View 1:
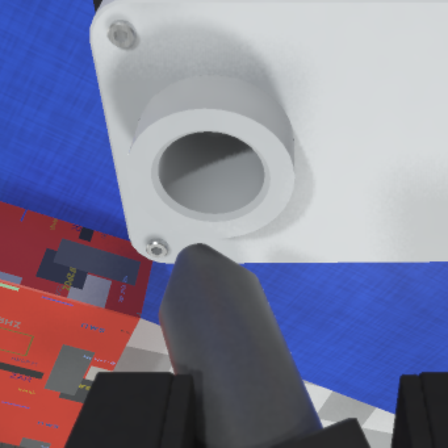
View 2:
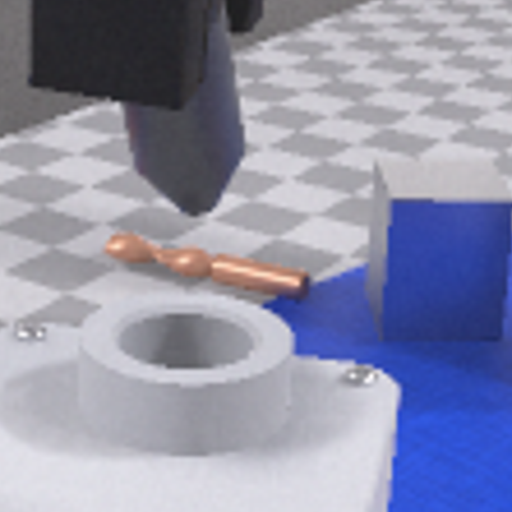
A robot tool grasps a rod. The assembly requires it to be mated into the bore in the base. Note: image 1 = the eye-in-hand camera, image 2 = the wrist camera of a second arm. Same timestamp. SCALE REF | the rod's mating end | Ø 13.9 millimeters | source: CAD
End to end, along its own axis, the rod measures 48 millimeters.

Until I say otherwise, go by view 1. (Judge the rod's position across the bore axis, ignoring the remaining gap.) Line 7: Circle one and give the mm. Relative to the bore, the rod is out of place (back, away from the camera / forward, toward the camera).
Forward, toward the camera, 0.6 mm

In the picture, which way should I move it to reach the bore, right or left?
right

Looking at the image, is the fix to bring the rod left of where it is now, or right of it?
The fix is to bring it right.

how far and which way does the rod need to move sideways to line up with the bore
0.8 mm right

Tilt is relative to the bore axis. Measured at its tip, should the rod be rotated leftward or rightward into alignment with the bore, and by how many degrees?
Rightward, 22°

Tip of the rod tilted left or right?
Left
